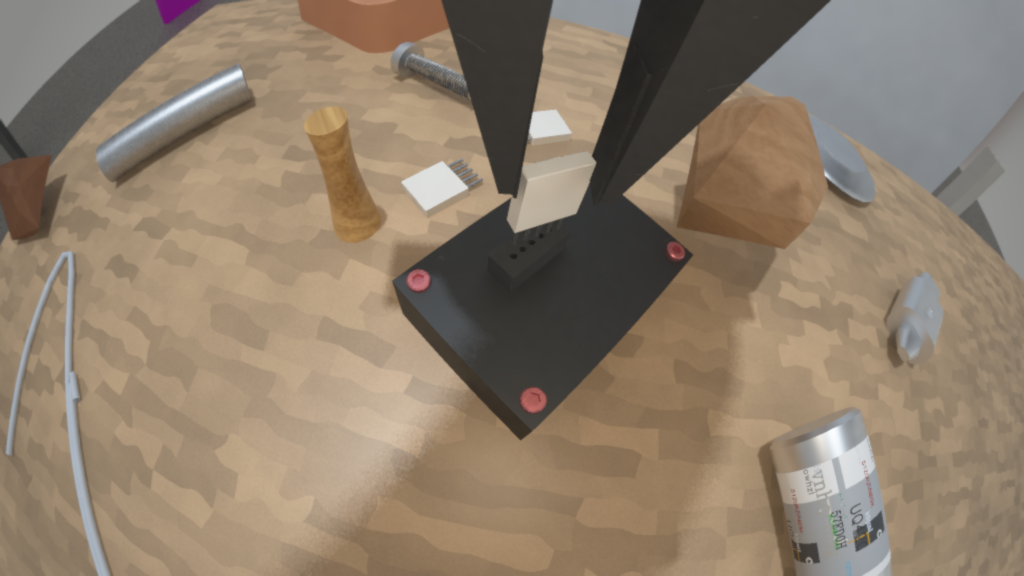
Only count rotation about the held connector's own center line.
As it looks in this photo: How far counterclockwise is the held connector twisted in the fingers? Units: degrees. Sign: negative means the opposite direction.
26
